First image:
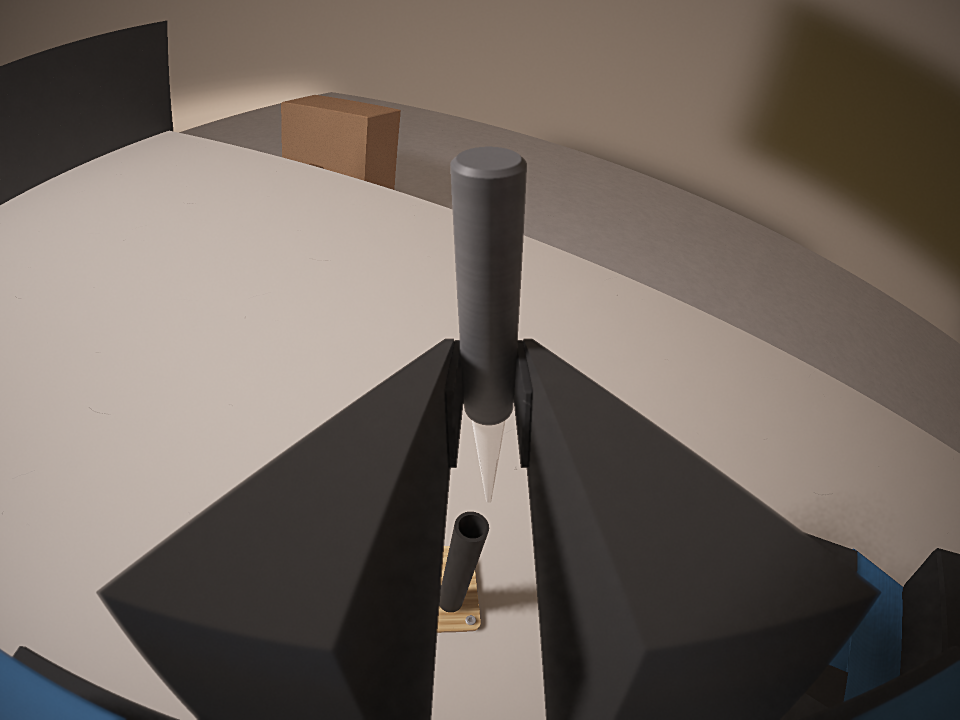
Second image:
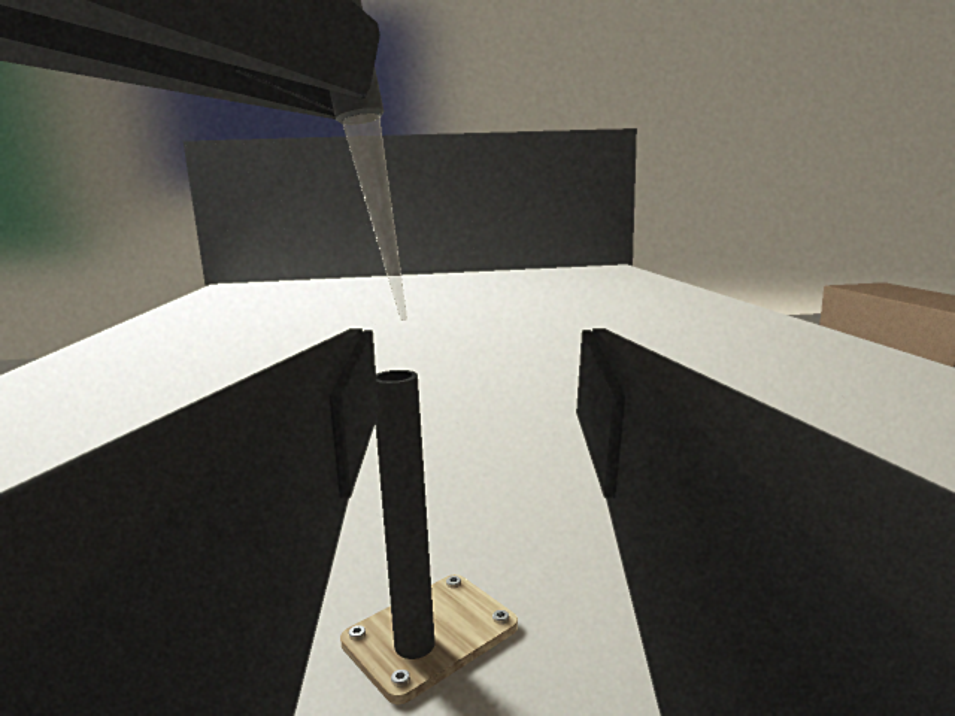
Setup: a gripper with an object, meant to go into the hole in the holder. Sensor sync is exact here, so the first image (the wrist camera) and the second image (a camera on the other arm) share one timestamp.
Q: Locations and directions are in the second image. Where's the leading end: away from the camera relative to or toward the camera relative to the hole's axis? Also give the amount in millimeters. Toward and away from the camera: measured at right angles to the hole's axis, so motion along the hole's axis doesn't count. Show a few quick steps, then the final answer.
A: The second image: leading end at (403, 319), hole at (394, 376)
The first image: leading end at (488, 500), hole at (471, 526)
Let g be the gap along the axis, d the offset away from the second image's camera, and s the offset to the right in the second image
s ≈ 3.7 mm
In the second image it looks 15.5 mm out along the axis: 0.96 g + 0.28 d = 15.5
In the first image it looks 3.2 mm across the axis (right is positive): -0.98 d + 0.22 s = 3.2
Solving: g = 16.9 mm, d = -2.4 mm
Answer: 2.4 mm toward
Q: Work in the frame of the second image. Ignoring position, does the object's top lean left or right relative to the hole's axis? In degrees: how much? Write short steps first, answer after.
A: Leading end at (403, 319)
50 mm back along its center line: (364, 136)
If it were straight, that would be at (390, 131)
The difference has a component of 26.9 px left
At about 3.84 px/mm, that's 26.9 / 3.84 = 7.0 mm
Its top leans asin(7.0 / 50) = 8° that way, so its leading end points right
Answer: 8 degrees left
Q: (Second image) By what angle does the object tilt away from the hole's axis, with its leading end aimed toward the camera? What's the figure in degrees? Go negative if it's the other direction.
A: 6
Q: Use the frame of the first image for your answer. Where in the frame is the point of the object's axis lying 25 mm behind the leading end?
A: (488, 465)
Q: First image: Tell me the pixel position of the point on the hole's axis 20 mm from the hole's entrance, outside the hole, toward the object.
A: (479, 500)
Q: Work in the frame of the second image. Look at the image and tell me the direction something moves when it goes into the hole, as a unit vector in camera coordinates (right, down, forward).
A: [0.04, 0.97, 0.26]
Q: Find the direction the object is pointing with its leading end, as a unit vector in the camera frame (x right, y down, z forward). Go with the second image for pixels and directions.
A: [0.19, 0.97, 0.17]
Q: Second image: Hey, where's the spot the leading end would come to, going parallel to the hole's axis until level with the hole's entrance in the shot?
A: (407, 377)
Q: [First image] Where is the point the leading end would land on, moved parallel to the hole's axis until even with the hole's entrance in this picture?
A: (481, 522)
